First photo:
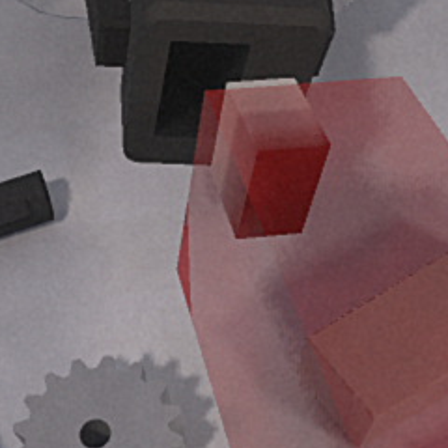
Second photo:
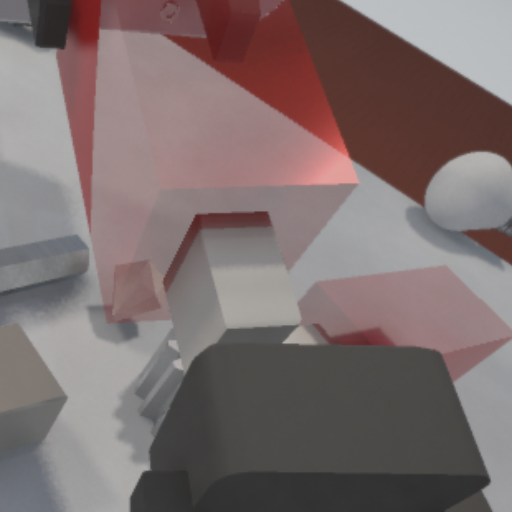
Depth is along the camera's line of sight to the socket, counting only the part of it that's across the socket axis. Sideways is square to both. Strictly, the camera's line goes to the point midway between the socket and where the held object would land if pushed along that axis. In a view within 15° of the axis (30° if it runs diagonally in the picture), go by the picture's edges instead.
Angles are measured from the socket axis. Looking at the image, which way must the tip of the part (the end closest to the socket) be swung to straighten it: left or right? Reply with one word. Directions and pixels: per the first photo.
right
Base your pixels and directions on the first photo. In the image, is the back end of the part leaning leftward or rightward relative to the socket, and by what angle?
Rightward, 9°
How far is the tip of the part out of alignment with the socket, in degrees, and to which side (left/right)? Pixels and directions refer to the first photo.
9 degrees, left
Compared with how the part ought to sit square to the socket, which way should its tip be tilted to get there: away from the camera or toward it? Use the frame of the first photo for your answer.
Toward it
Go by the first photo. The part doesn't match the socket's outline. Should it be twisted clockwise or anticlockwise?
clockwise
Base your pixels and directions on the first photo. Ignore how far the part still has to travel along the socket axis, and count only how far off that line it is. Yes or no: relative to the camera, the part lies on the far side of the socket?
Yes
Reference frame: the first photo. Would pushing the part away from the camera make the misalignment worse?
Yes
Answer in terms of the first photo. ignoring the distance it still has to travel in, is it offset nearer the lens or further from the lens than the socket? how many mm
further from the lens, 3.0 mm
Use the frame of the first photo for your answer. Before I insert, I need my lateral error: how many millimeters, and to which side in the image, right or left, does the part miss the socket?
8.1 mm, right
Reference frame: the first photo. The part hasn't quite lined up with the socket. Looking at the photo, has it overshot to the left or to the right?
It has overshot to the right.
